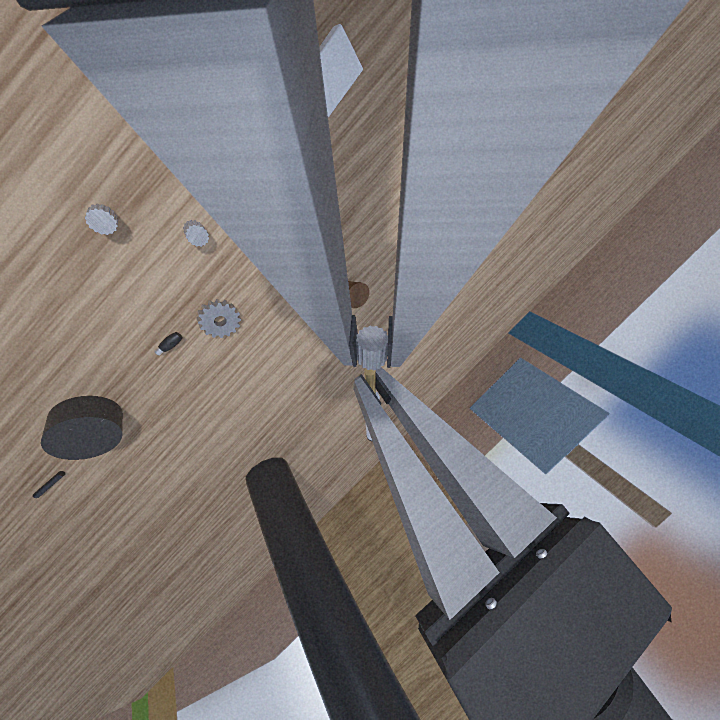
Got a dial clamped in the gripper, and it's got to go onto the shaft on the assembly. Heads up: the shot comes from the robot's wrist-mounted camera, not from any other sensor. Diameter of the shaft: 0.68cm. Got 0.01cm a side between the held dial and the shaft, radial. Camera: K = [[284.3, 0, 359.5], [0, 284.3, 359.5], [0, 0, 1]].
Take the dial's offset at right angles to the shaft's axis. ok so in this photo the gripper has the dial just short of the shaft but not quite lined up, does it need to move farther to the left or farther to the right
farther to the left
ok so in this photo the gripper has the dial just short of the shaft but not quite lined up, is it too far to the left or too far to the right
too far to the right
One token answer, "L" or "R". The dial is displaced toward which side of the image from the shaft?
R
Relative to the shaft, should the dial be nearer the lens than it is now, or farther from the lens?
Farther
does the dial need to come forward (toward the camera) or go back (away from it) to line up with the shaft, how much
back, 7.3 mm
